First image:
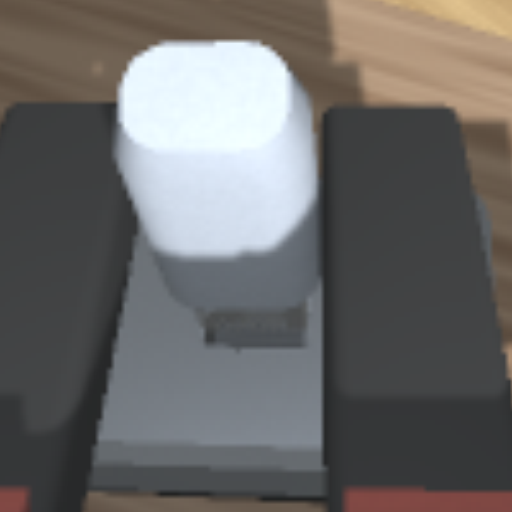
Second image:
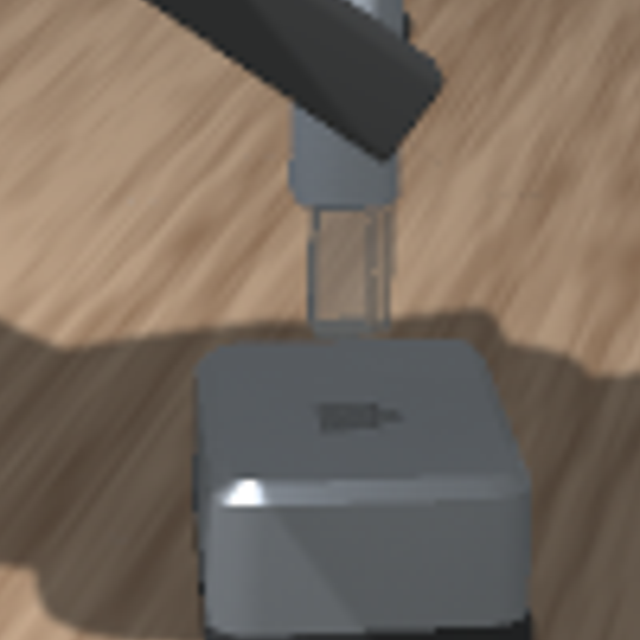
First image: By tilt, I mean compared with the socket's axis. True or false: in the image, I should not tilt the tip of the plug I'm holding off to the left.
False

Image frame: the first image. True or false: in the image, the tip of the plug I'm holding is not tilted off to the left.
True

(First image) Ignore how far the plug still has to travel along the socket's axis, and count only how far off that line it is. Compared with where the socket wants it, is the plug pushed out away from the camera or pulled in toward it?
Pulled in

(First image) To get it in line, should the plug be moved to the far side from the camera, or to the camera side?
To the far side from the camera, 1.3 mm.
